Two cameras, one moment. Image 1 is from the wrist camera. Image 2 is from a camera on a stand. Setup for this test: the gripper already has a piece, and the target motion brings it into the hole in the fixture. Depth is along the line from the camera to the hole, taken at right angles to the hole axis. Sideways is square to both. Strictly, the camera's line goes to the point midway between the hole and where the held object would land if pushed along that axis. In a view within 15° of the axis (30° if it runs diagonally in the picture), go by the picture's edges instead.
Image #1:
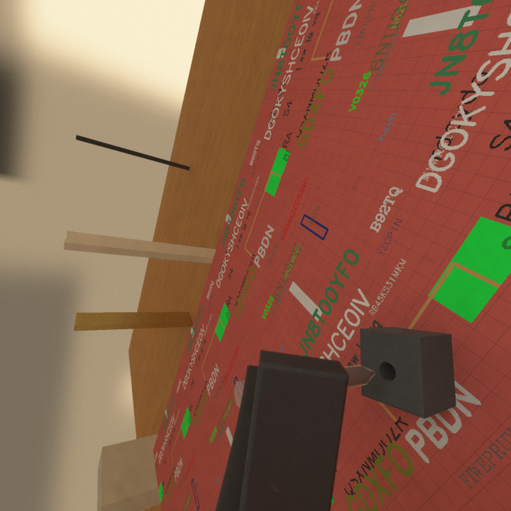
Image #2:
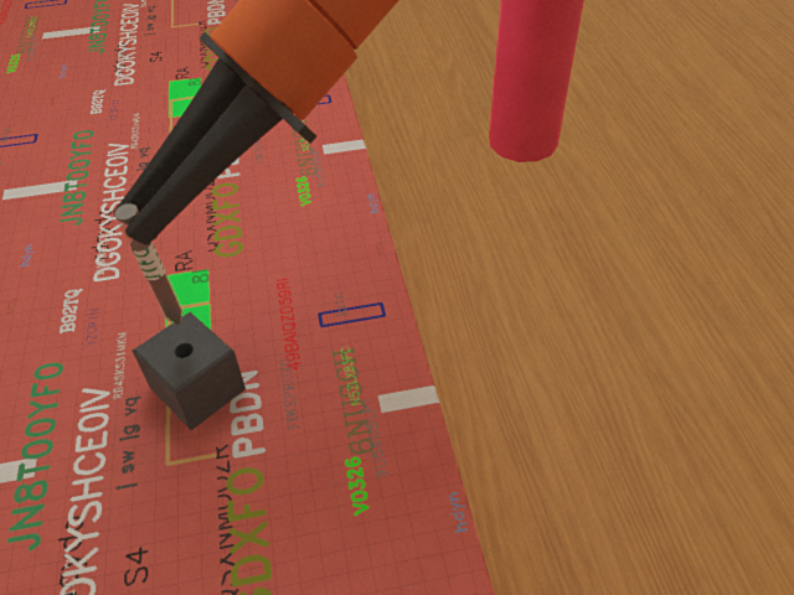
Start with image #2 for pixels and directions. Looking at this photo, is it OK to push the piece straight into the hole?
Not yet. Tilt the piece's tail end 3 degrees right, pivoting on its tip. Move the piece 3.3 mm left and 4.0 mm toward the camera. Then guide it straight in.
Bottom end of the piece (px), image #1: (373, 373)
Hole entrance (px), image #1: (387, 371)
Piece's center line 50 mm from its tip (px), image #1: (323, 381)
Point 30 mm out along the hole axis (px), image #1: (363, 376)
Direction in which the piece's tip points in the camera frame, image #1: [0.87, 0.10, 0.49]
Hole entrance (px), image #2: (183, 350)
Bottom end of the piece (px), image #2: (178, 323)
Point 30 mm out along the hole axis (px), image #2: (173, 324)
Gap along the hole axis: 25.0 mm
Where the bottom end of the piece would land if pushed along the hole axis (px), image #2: (186, 344)
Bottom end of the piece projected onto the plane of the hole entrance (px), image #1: (392, 369)
